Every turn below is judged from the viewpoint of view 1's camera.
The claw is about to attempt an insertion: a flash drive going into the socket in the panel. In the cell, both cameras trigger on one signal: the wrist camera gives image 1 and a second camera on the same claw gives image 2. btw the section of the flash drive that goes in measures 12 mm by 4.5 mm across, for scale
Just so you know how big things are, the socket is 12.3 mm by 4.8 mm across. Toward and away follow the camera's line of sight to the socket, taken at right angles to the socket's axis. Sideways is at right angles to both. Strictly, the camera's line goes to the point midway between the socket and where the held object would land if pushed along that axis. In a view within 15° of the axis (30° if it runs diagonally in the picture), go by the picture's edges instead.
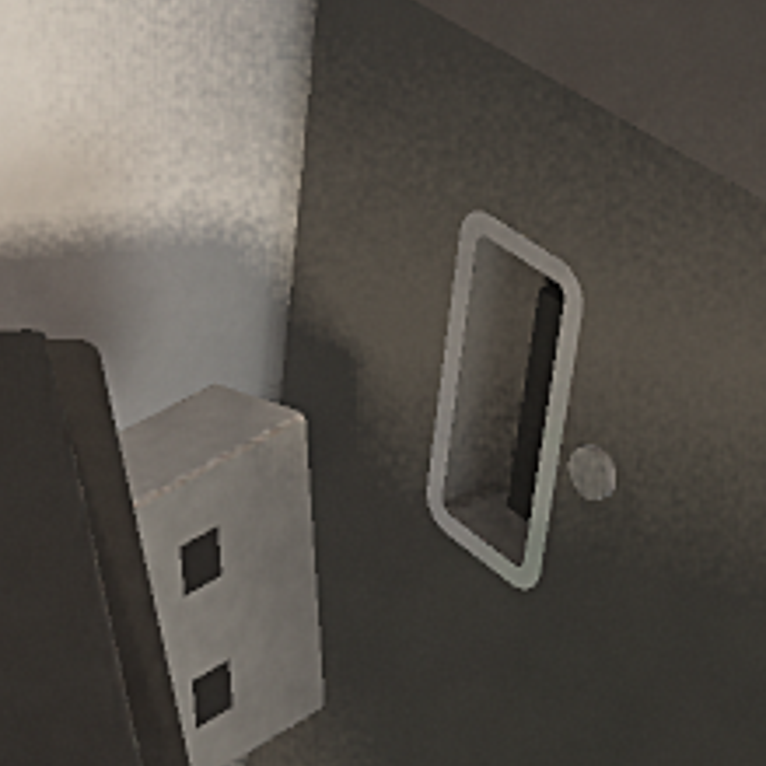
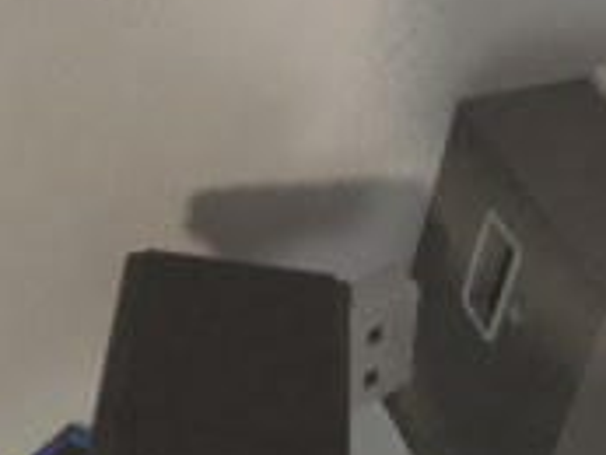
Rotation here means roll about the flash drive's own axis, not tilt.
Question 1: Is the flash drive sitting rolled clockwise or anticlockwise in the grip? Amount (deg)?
anticlockwise, 10 degrees
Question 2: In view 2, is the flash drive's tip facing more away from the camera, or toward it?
away
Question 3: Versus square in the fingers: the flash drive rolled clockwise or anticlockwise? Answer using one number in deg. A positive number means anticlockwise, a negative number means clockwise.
10
